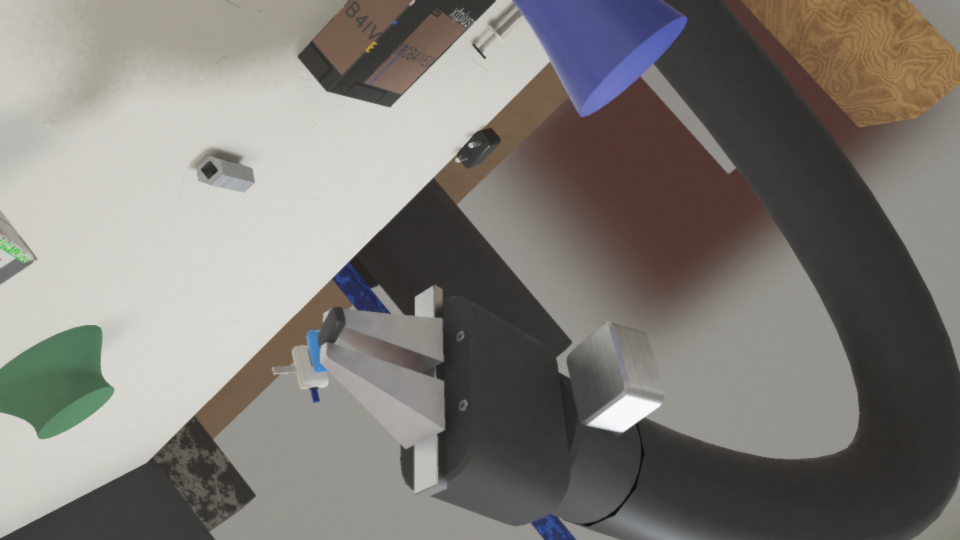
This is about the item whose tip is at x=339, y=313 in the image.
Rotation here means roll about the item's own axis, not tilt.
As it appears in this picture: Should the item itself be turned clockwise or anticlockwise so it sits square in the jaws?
clockwise

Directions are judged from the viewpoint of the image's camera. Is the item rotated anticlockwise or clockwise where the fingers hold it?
anticlockwise

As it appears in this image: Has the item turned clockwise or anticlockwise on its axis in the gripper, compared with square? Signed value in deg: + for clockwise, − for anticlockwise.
-17.0
